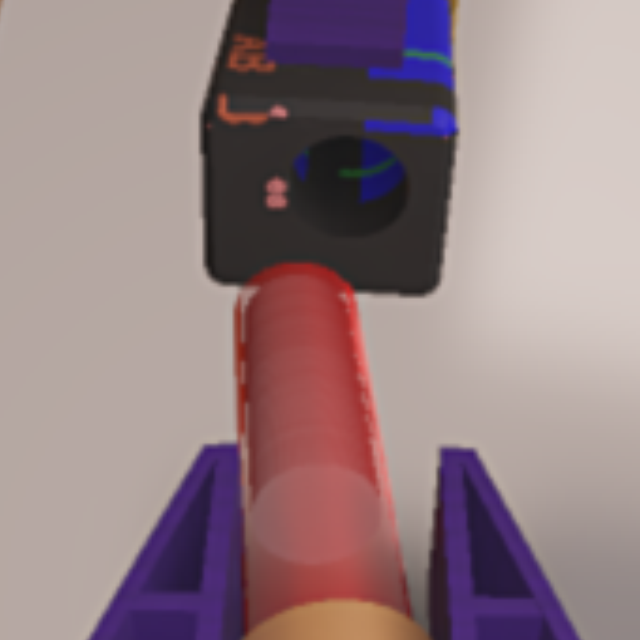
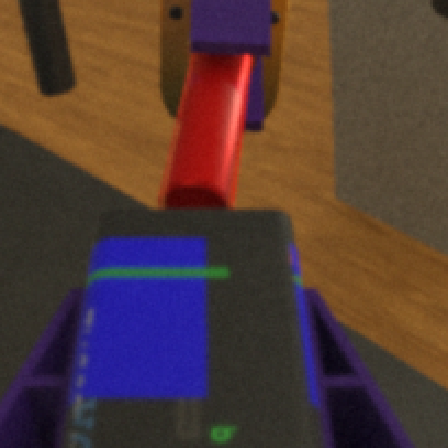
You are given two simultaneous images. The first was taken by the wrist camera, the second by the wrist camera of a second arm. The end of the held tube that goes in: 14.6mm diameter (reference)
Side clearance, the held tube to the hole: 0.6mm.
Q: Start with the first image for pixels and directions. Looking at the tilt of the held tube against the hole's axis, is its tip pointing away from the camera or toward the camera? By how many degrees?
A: Away, 7°
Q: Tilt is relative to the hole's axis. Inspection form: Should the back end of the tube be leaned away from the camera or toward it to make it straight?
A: The back end should be leaned 7° away from the camera.
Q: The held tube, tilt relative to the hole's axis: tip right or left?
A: Left
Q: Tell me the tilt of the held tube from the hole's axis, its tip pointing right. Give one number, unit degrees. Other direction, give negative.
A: -7
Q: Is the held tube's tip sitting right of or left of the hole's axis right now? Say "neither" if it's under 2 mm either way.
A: Left
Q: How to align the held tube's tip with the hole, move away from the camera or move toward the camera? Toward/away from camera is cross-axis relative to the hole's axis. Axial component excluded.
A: Toward
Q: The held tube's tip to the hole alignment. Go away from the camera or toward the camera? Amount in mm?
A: Toward, 3 mm
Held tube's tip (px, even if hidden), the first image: x=295, y=312
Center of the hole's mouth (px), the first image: x=348, y=188
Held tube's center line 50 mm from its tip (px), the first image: x=327, y=616
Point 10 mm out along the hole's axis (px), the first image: x=344, y=231
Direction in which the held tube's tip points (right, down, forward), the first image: [-0.08, -0.70, 0.71]
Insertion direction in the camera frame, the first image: [0.05, -0.78, 0.63]
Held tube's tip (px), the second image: x=194, y=210
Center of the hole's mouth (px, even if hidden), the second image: x=214, y=268
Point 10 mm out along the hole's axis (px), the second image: x=213, y=230
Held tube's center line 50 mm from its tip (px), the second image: x=219, y=70
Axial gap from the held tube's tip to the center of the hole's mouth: 23 mm
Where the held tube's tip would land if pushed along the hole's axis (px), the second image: x=194, y=291
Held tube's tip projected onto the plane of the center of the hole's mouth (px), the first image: x=307, y=206
